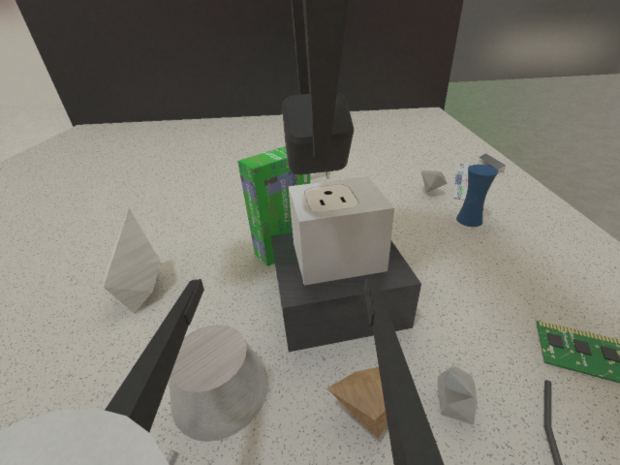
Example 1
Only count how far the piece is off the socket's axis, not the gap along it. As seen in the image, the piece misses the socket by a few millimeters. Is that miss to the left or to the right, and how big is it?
To the left, 8.8 mm
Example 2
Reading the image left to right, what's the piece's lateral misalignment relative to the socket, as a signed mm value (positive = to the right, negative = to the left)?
-8.8 mm
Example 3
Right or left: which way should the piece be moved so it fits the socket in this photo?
right
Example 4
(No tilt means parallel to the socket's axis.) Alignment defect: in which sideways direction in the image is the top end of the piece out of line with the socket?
Right
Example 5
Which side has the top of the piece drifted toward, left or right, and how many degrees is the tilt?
Right, 4.0°
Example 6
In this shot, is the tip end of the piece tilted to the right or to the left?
It's tilted to the left.
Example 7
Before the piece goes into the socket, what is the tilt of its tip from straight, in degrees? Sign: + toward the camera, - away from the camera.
-31.8°
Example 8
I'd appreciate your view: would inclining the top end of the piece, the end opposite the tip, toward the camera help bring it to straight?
No
